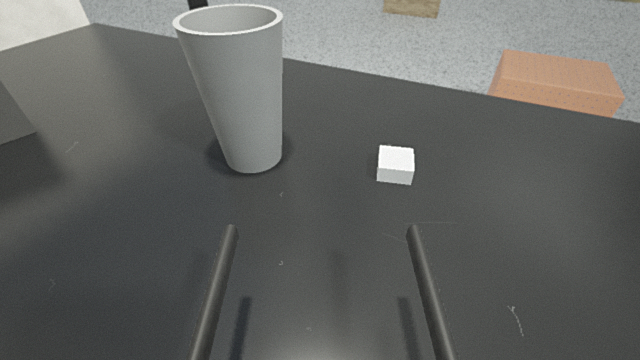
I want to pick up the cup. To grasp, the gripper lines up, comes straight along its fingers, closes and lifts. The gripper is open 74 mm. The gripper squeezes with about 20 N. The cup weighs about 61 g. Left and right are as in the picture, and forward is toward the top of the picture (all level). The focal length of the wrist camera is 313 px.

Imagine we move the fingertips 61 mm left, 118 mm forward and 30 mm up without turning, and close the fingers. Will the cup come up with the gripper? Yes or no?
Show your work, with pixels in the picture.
Open fingertips: (172, 60) and (285, 60)
Their height above the table: 82 mm
Way in: clear.
The fingers overlap it by 26 mm from their tips.
Width at the pads: 59 mm
Once gripped, the pads press on it about 20° from head-on.
Weight: about 61 g
Center of mass: (243, 98)
The pads can hold that.
Answer: Yes
